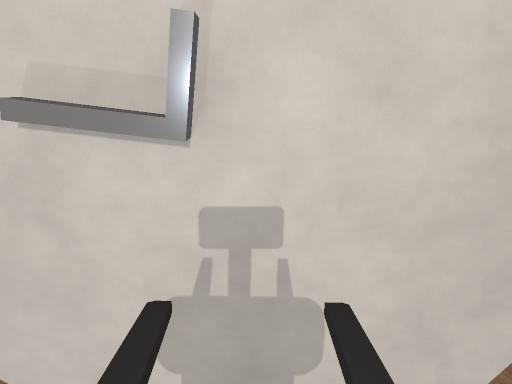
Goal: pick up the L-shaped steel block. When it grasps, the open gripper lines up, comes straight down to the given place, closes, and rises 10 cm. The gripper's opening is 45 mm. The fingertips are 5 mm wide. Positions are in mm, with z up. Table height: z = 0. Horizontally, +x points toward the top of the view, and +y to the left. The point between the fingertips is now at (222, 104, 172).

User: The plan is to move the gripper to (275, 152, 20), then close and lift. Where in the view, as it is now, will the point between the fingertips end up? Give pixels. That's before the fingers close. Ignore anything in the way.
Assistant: (176, 102)

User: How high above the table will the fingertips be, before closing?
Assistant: 20 mm

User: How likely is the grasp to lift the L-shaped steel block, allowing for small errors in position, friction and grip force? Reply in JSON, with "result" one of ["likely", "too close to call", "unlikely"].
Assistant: {"result": "too close to call"}

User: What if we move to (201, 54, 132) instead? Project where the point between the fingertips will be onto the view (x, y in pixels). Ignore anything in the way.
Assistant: (368, 293)

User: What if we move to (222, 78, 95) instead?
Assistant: (300, 217)

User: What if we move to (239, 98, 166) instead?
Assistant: (269, 245)

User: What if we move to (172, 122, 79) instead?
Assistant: (218, 289)
